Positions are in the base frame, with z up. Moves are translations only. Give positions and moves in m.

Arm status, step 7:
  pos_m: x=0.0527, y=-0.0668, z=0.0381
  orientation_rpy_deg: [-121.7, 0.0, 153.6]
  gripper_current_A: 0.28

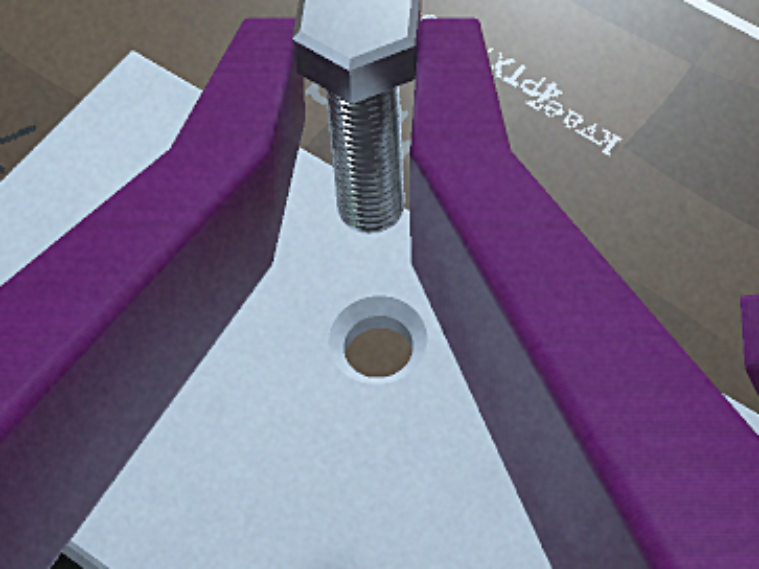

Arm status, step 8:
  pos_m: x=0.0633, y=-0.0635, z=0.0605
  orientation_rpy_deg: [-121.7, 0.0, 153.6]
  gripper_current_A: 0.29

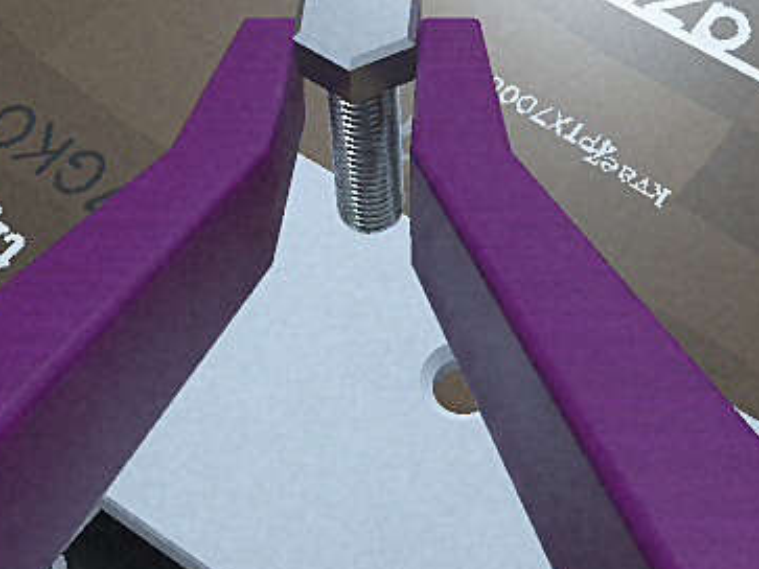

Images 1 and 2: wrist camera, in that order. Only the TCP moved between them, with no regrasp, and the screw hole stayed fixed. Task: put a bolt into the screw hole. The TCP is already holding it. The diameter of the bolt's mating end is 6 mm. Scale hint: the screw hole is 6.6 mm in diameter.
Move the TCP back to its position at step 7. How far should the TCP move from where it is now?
x=-0.0106, y=-0.0033, z=-0.0224
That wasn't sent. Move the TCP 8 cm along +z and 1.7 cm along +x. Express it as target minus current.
x=0.0170, y=0.0000, z=0.0800
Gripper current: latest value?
0.29 A
